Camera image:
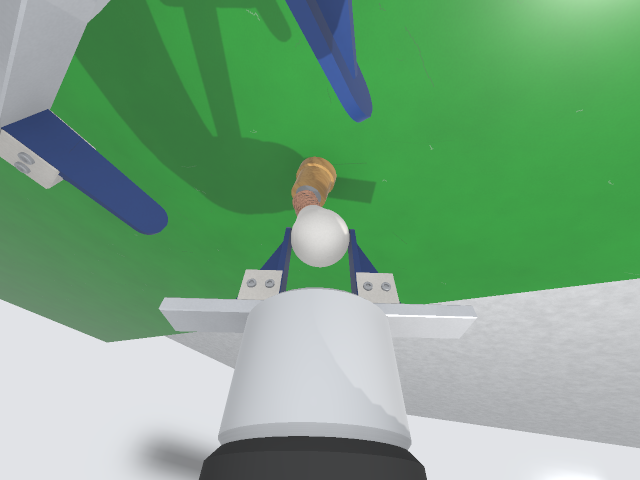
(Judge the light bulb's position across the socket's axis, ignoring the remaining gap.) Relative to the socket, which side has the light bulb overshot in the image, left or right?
Left
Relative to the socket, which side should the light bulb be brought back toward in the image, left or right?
Right
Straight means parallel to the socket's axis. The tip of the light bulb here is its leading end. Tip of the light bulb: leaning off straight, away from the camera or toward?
Away
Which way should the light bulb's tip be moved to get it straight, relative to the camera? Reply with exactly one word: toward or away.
toward
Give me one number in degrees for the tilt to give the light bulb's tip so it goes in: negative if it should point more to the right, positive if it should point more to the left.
-27°
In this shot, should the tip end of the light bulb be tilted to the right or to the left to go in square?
It should be tilted to the right.
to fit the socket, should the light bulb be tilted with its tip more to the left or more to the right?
right
